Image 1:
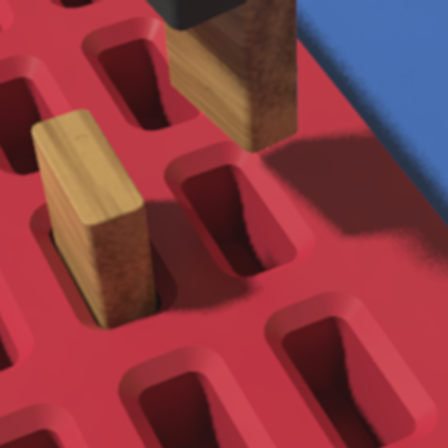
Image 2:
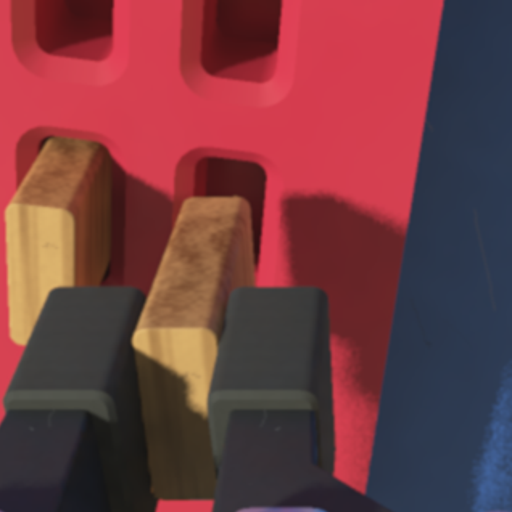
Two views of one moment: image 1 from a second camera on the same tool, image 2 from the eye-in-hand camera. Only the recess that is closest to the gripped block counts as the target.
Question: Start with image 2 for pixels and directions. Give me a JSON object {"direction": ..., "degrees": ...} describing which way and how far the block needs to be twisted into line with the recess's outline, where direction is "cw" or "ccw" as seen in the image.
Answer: {"direction": "cw", "degrees": 8}

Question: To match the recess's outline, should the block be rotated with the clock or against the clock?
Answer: with

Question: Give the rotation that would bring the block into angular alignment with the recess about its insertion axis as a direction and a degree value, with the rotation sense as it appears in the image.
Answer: clockwise 8 deg

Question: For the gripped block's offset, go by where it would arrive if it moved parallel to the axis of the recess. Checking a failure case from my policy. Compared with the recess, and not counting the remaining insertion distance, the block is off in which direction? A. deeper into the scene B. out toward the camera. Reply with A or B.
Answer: B

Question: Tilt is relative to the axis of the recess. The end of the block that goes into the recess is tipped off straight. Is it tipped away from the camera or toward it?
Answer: away

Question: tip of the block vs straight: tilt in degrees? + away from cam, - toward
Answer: +4°
